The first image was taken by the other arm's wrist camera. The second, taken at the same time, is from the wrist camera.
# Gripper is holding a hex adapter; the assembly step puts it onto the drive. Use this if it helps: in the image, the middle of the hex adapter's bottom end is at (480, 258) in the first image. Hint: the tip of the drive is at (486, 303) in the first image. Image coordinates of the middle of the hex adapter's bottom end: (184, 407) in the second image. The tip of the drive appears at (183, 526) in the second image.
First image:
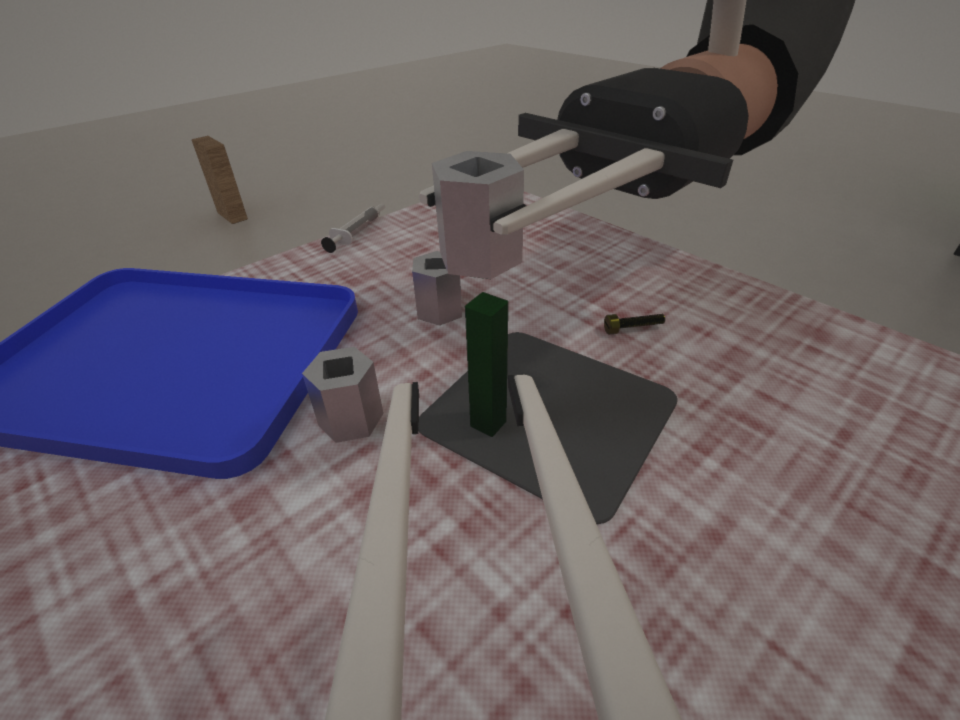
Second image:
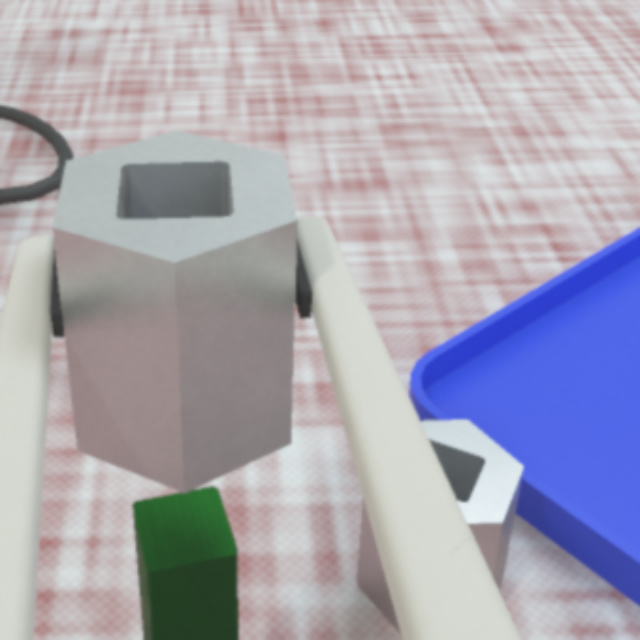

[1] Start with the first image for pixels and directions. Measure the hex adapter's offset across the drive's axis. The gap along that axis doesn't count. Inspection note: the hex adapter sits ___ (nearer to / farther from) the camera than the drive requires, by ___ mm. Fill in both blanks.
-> Nearer to, 1 mm

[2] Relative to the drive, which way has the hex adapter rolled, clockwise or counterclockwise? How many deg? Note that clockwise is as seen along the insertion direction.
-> Clockwise, 12.0°
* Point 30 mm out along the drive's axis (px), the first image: (485, 231)
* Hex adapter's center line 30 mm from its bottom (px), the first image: (477, 175)
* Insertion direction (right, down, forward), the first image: [0.02, 0.77, 0.64]
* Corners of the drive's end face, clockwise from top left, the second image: (131, 501), (217, 484), (239, 553), (147, 572)
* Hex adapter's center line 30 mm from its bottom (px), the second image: (176, 210)
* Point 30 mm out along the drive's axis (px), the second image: (175, 358)
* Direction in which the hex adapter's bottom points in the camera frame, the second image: [0.02, 0.87, 0.49]
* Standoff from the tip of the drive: 20 mm
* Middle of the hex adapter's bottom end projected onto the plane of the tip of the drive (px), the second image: (189, 515)
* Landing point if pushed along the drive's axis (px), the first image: (481, 305)

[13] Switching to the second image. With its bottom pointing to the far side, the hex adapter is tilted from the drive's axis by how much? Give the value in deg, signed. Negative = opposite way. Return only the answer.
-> -1.1
